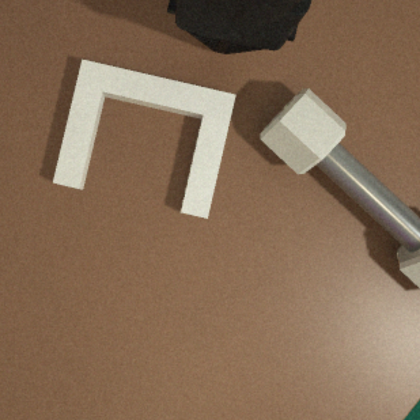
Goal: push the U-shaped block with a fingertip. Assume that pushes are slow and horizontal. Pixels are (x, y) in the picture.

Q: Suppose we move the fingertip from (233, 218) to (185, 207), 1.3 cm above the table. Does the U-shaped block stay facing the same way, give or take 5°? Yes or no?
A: No
